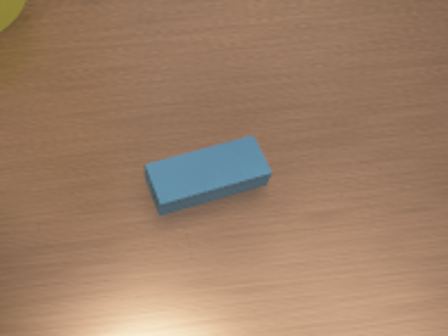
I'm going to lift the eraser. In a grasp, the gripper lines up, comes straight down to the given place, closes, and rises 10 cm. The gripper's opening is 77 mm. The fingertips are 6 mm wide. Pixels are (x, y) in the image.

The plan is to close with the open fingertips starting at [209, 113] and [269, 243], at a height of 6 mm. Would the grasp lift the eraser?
Yes.
